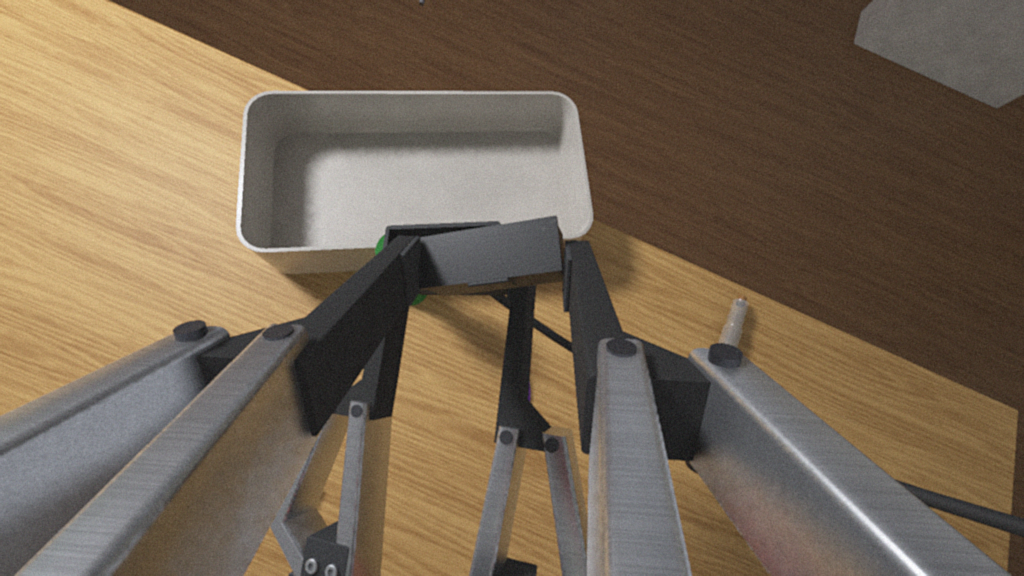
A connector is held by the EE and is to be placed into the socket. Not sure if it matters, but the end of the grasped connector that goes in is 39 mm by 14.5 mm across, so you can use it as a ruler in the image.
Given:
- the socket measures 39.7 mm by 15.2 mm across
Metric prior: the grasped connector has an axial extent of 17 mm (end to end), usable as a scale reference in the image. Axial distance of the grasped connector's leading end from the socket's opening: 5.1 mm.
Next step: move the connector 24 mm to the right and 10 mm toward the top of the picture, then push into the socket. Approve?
Not yet. That move goes the wrong way. Swing the connector's back end 5° toward the top of the picture, pivoting on its leading end. Turn it 7° clockwise, as seen from its back end. Shift the connector 24 mm to the left and 10 mm toward the top of the picture. Then slide it straight in.
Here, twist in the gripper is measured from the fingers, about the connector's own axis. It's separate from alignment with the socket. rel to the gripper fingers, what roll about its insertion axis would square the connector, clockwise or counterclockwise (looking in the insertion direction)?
clockwise
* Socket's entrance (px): (438, 248)
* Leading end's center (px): (502, 266)
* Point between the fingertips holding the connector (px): (492, 263)
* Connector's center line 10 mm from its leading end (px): (493, 258)
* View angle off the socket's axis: 31°
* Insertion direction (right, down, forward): [0.25, 0.25, 0.93]
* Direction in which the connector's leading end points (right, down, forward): [0.27, 0.17, 0.95]
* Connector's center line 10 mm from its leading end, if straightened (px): (493, 256)
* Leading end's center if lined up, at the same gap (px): (432, 243)
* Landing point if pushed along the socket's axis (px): (507, 270)
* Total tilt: 5°
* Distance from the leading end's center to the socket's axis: 26 mm
